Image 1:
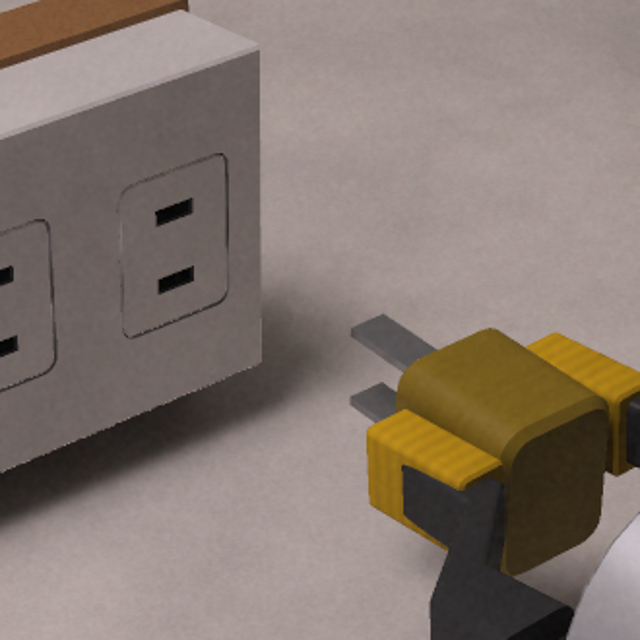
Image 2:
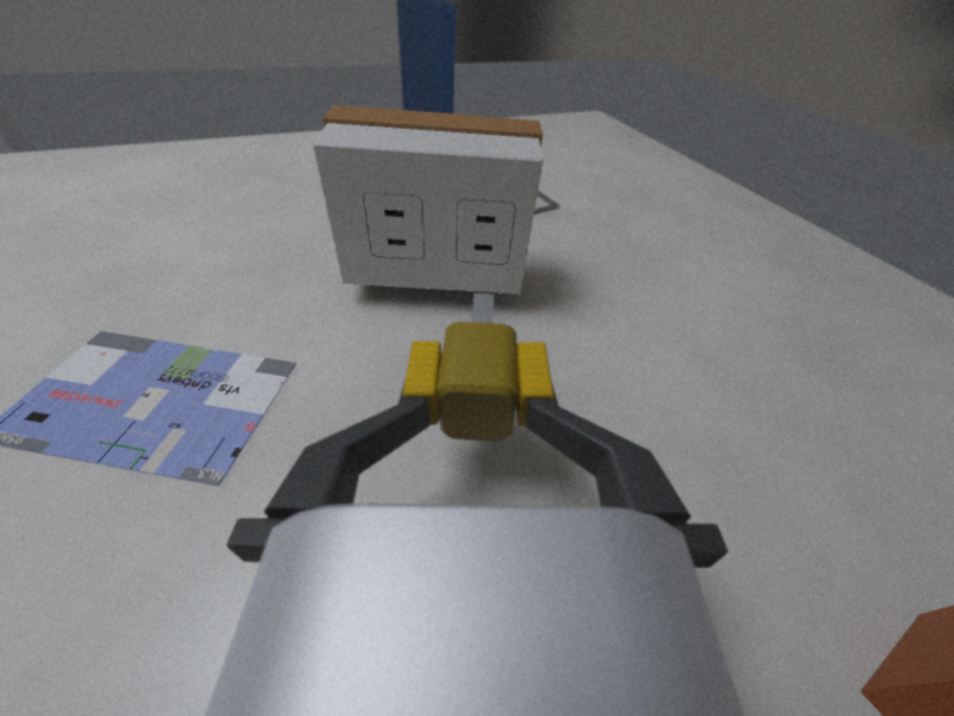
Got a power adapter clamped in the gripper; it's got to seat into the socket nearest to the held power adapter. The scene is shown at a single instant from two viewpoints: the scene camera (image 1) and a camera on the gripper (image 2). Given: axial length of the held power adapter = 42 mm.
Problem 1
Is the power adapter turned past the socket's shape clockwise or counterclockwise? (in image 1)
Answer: counterclockwise
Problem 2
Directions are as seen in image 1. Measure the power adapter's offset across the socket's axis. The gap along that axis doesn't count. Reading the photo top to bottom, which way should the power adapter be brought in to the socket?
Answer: Toward the top
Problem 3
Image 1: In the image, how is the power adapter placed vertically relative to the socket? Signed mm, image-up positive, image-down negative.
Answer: -0.8 mm
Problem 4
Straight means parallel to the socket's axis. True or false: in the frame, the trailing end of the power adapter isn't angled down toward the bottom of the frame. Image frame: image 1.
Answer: False
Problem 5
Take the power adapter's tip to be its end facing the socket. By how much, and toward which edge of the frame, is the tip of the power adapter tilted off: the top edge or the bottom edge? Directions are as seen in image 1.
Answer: 4° toward the top edge
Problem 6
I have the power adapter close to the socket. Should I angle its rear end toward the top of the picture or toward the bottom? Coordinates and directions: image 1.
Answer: Top
